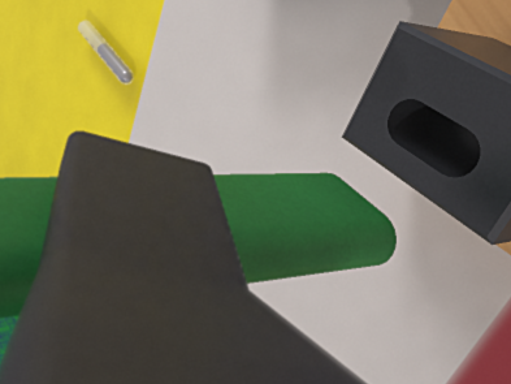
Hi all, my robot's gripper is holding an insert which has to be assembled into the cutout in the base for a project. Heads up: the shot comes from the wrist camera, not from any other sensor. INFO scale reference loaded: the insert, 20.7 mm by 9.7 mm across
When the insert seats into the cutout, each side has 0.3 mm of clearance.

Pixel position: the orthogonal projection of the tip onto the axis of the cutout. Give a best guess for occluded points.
(347, 136)

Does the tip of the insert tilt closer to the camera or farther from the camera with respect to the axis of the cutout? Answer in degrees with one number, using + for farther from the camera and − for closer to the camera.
-2

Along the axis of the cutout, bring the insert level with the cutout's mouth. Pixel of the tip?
(432, 208)

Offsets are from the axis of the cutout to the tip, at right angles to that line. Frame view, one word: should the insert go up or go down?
up

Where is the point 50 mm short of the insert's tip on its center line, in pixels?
(101, 235)

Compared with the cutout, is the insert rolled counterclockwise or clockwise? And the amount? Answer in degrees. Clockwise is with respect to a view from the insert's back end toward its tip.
0°

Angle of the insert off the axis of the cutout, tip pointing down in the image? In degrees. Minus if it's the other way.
1

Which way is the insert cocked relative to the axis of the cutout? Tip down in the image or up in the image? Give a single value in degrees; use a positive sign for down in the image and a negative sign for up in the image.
1

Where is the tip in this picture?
(349, 217)

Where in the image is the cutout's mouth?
(430, 137)
